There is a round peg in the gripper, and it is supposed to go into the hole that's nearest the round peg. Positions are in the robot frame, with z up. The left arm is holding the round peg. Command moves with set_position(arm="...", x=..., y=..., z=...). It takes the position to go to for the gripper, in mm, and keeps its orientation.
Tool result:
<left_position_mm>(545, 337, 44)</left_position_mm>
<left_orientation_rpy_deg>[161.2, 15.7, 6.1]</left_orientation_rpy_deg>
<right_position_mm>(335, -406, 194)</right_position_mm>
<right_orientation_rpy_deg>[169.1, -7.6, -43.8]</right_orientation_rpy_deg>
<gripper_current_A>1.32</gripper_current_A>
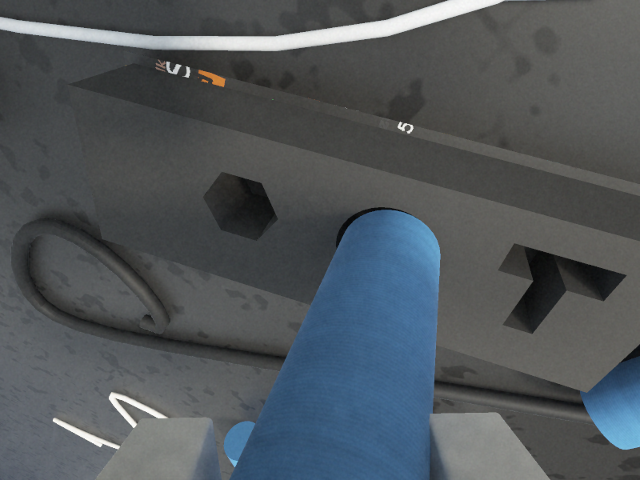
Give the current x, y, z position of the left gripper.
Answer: (545, 337, 44)
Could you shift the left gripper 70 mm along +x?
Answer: set_position(arm="left", x=615, y=337, z=44)
